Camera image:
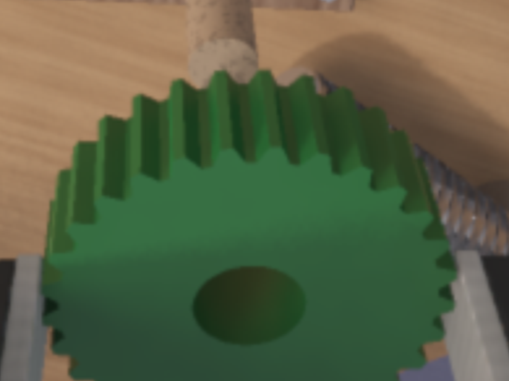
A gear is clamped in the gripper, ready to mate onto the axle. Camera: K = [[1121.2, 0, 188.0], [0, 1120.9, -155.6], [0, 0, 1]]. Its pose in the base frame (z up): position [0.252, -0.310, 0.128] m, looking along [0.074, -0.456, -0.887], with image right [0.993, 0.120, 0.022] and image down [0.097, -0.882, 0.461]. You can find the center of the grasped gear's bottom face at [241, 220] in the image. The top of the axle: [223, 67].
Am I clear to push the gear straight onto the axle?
Yes. It's lined up and straight, so guide it straight on.

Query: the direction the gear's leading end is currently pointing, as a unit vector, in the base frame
[-0.01, 0.00, -1.00]

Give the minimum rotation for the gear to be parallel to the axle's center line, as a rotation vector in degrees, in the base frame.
[0, -1, 0]

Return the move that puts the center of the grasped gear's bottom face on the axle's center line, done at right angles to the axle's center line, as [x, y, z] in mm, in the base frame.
[-0.7, 0.5, 0.0]

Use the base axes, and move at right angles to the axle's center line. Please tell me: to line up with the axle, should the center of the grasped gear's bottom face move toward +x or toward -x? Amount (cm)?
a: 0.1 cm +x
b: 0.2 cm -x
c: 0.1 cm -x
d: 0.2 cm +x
c

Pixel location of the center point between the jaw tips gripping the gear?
[246, 288]

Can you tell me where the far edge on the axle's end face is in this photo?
[225, 94]

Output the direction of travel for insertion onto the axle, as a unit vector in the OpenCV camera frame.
[-0.02, -0.46, 0.89]

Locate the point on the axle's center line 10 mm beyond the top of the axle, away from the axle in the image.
[228, 124]

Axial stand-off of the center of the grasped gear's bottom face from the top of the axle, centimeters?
2.4 cm

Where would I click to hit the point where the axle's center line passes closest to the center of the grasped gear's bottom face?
[235, 216]
